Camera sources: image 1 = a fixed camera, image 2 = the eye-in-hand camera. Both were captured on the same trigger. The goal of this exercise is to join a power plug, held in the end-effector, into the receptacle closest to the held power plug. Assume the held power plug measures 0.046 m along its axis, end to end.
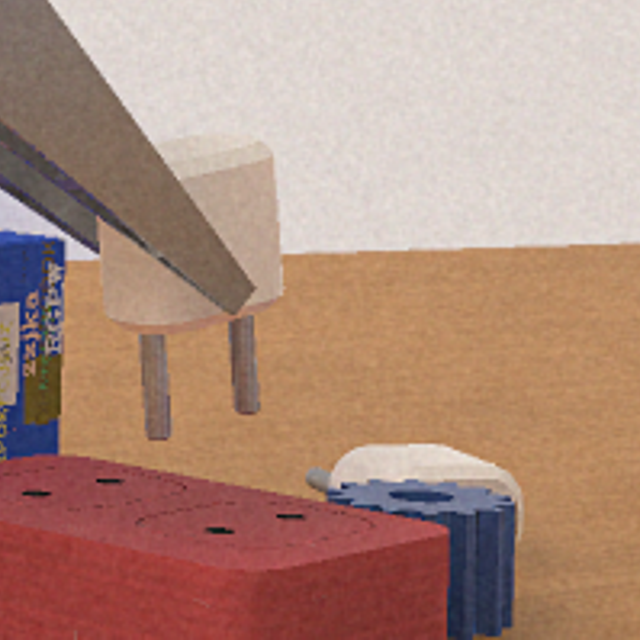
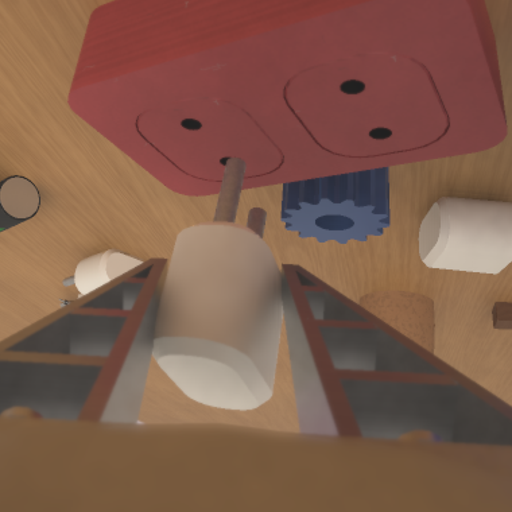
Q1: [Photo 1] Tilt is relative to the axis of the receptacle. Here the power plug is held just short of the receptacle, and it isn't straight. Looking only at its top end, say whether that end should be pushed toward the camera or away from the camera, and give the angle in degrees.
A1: Away from the camera, 7°

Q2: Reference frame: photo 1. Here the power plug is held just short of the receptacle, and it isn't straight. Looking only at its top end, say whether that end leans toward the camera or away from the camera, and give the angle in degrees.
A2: Toward the camera, 7°

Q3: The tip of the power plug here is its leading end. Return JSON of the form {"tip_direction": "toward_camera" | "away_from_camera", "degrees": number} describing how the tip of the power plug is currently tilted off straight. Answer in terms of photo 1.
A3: {"tip_direction": "away_from_camera", "degrees": 7}

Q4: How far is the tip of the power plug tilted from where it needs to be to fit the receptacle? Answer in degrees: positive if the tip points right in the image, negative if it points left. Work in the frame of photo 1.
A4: +6°

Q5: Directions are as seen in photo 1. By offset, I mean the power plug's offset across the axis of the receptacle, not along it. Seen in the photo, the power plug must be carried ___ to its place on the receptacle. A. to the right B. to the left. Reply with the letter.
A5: A

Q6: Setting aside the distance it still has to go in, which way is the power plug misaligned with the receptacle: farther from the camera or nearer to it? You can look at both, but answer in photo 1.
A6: Farther
